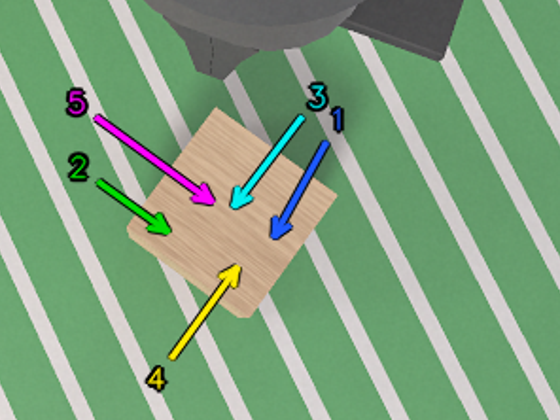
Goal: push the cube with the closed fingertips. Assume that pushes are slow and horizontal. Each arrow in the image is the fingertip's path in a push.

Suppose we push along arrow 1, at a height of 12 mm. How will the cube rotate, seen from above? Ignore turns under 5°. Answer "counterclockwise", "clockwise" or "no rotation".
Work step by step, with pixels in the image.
The push goes from (325, 143) to (274, 235).
In the image, it goes mostly down.
The center of mass is at (227, 217). Projected to the push's height, it's at (224, 221).
The push's line passes right of the center of mass.
Pushing down, right of the center of mass, turns it clockwise.
Answer: clockwise
